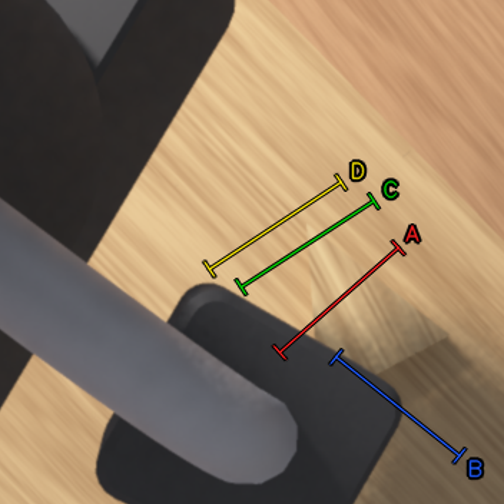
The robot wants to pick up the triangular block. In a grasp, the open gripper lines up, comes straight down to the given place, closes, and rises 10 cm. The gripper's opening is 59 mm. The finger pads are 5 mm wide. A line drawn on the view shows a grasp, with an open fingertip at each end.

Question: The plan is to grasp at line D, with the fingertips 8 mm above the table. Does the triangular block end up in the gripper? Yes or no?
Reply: No
